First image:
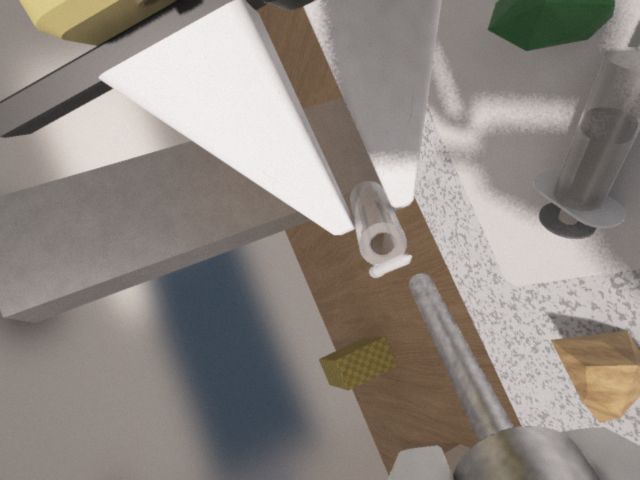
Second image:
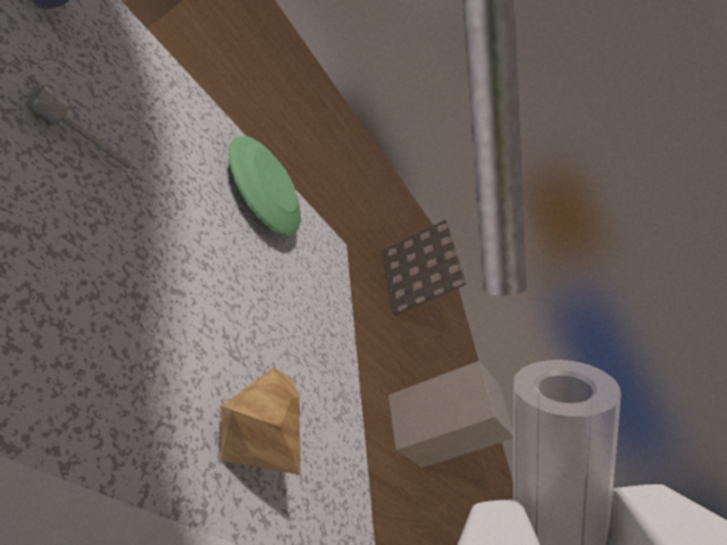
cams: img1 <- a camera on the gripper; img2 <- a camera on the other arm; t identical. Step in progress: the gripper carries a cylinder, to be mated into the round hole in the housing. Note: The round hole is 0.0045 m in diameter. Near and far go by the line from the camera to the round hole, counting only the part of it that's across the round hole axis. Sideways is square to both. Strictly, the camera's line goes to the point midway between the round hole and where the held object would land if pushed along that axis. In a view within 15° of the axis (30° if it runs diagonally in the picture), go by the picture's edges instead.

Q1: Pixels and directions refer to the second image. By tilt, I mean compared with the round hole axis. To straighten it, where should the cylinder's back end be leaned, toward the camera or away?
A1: It should be leaned toward the camera.

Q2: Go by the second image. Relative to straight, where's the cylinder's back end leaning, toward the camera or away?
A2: It's leaning away from the camera.

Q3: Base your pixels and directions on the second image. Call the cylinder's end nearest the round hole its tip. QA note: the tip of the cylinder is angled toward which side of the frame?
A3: Right

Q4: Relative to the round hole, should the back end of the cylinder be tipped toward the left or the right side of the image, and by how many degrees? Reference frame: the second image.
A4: Toward the right side, 3 degrees

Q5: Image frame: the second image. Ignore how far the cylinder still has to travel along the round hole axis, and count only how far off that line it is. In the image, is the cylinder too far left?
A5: Yes

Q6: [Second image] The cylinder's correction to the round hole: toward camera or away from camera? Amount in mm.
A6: Toward camera, 5 mm.

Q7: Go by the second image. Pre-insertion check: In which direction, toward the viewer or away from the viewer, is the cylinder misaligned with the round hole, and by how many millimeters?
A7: Away from the viewer, 5 mm
